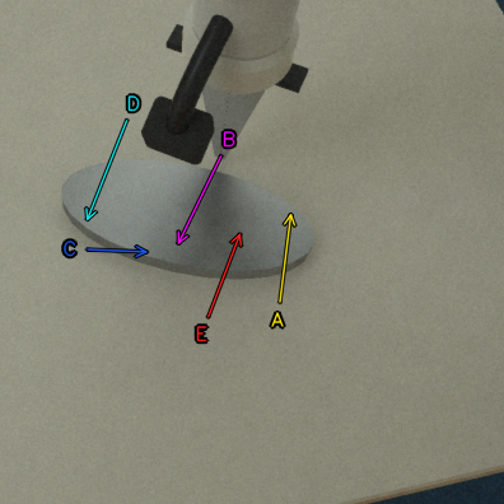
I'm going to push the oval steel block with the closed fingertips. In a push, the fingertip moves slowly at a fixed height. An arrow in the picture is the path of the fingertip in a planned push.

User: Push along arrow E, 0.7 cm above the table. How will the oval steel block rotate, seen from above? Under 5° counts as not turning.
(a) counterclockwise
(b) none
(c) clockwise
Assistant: a
